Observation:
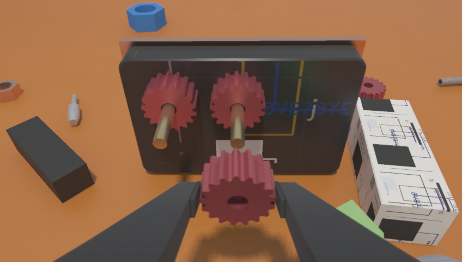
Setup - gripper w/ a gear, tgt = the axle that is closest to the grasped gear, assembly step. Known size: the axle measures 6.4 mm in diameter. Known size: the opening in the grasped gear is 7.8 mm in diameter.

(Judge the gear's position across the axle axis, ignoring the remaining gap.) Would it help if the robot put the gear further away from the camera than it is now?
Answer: Yes
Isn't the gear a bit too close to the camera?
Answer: Yes
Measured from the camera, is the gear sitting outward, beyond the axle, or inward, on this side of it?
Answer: Inward
